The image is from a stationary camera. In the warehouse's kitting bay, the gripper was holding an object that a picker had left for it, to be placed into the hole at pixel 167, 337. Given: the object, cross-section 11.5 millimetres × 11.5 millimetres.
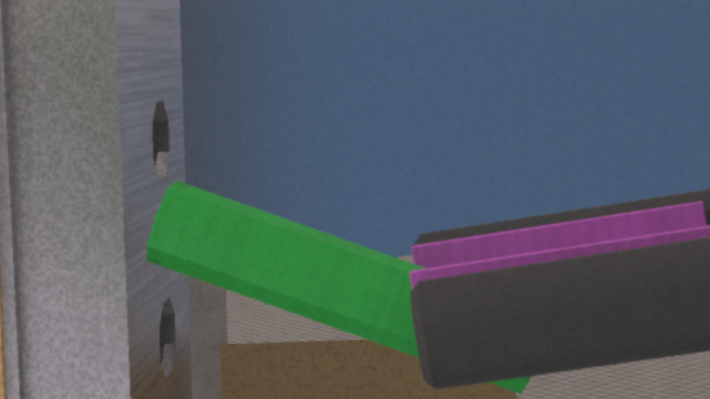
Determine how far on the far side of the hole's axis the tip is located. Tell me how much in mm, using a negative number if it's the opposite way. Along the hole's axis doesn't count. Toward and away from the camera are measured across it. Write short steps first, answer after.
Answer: Tip at x=161, y=220, hole at x=167, y=337
Gap along the axis ≈ 4.2 mm
Pushed straight in, it lands at x=132, y=220
Its miss has a component of 35.4 px to the near side
Scale that way ≈ 1.46 px/mm
Offset = 35.4 / 1.46 = 24.2 mm
Final answer: -24.2
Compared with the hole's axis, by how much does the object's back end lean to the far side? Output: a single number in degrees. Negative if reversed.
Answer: +4
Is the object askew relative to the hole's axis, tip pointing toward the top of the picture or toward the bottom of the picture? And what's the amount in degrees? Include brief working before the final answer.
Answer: Tip at x=161, y=220
30 mm back along its center line: x=356, y=289
If it were straight, that would be at x=368, y=219
The difference has a component of 69.8 px toward the bottom of the picture
At about 6.98 px/mm, that's 69.8 / 6.98 = 10.0 mm
Its back end leans asin(10.0 / 30) = 19° that way, so its tip points toward the top of the picture
Final answer: 19° up
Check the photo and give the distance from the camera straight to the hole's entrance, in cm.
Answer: 22.9 cm
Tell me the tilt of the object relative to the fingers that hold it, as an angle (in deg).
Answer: 28
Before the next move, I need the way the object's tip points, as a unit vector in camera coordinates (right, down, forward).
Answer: [-0.94, -0.33, 0.05]
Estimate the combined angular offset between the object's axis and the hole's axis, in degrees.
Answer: 20
